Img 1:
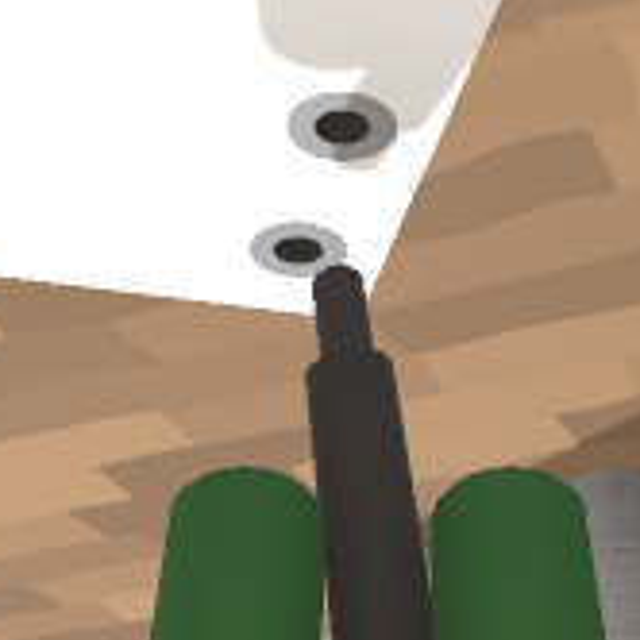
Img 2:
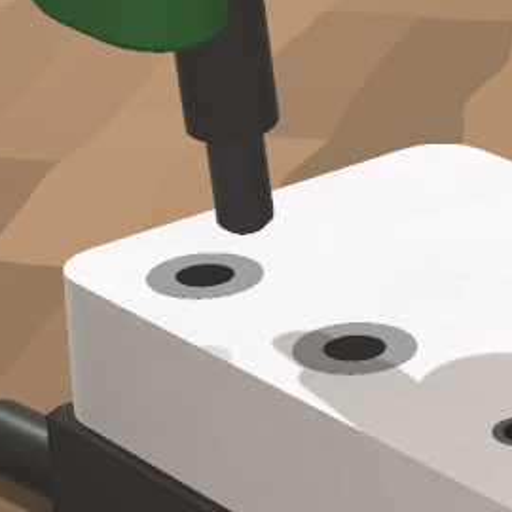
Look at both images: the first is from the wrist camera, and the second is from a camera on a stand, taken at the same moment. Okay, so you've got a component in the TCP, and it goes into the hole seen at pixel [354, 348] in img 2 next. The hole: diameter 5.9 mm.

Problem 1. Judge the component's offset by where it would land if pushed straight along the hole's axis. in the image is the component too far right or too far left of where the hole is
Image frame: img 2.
too far left
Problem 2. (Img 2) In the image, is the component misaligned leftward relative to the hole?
Yes
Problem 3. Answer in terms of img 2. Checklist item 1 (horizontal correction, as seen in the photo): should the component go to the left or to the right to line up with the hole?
Right
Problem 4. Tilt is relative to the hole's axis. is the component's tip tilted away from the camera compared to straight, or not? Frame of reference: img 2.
yes
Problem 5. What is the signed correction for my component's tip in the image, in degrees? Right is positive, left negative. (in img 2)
-3.9°
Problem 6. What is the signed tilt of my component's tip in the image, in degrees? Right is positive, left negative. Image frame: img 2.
3.9°
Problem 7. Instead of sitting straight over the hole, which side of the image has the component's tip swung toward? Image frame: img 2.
Right
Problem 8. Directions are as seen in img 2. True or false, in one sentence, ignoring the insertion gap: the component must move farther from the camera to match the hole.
False, it must not move farther from the camera.
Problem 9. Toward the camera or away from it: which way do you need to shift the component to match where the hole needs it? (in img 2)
Toward
